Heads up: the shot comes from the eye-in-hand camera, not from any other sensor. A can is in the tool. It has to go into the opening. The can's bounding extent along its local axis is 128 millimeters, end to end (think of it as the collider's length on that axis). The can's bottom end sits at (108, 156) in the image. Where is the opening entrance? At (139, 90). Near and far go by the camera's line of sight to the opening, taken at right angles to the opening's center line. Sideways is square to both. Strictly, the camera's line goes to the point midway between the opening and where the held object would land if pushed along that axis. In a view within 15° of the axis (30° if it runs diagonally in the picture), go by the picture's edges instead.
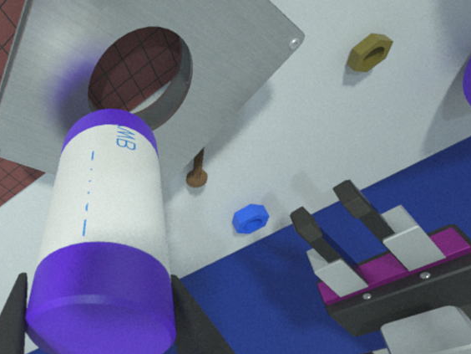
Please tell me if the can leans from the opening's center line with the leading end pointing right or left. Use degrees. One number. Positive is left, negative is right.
-9
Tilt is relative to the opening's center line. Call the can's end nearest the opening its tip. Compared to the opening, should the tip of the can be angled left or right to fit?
Left.
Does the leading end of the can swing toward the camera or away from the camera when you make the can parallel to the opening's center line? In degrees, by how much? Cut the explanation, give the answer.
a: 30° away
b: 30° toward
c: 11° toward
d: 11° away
c
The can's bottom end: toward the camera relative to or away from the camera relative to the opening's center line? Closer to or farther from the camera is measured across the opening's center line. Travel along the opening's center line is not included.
away
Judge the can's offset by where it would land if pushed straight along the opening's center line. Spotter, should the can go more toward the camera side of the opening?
Yes
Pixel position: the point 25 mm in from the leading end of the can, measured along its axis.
(107, 180)
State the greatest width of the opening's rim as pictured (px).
121
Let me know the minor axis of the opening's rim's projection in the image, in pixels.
93
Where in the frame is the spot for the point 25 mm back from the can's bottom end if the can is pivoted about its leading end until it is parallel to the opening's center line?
(116, 183)
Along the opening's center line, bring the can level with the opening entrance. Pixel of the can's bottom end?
(102, 133)
